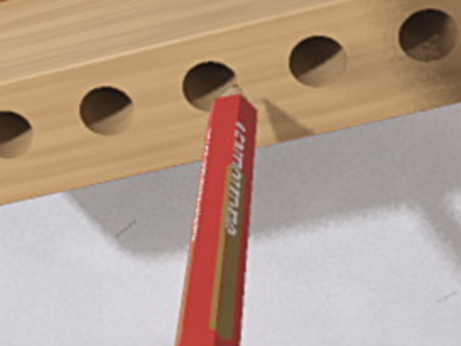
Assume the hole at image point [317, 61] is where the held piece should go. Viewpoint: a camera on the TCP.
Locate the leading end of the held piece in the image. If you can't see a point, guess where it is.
(236, 86)
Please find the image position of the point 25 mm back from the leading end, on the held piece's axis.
(227, 162)
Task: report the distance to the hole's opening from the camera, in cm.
21.4 cm
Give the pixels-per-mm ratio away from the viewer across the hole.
5.4
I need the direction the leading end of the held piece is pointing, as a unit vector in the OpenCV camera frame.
[0.17, -0.37, 0.91]
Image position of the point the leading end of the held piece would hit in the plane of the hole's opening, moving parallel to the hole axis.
(234, 66)
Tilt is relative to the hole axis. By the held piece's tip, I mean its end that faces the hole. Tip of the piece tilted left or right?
Right
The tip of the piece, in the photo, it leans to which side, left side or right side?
right
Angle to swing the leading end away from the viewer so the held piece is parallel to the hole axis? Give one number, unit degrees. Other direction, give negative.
-1
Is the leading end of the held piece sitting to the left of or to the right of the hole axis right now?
left
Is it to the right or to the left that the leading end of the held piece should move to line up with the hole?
right
